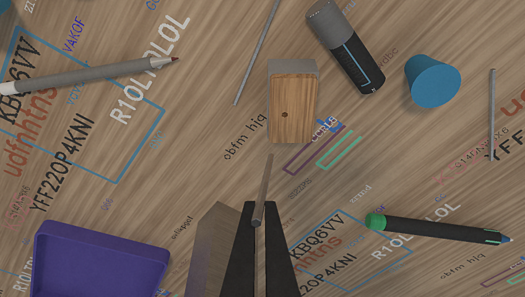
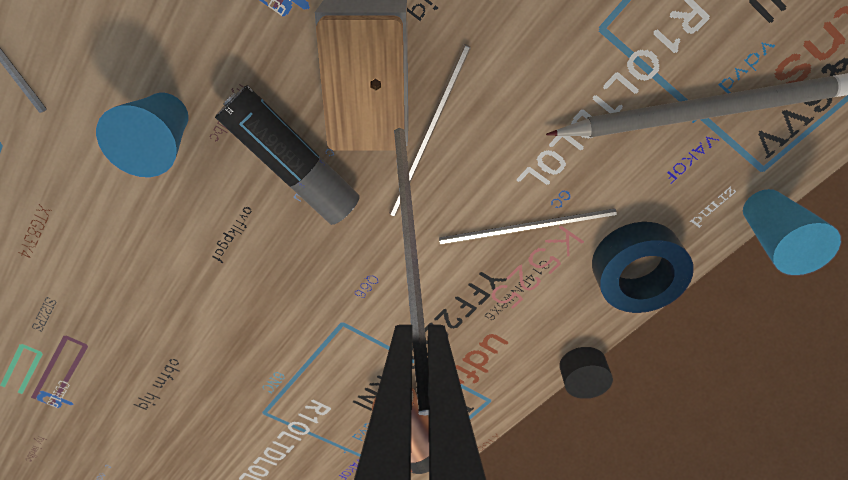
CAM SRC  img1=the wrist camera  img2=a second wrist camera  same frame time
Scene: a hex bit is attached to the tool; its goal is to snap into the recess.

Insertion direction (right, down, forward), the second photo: [0.00, -0.55, 0.84]
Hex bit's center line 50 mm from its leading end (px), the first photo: [264, 187]
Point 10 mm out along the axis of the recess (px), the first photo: [285, 123]
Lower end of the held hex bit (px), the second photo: [399, 131]
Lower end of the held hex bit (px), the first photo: [271, 156]
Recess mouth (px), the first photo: [284, 114]
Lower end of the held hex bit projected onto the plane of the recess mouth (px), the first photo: [269, 115]
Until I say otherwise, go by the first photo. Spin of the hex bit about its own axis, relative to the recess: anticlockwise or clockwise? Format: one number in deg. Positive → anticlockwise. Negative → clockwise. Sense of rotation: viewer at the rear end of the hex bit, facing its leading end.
0
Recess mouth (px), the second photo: [375, 84]
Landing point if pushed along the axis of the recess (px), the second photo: [403, 84]
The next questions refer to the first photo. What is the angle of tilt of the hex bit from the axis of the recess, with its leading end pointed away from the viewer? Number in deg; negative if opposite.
23
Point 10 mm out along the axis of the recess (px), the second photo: [373, 94]
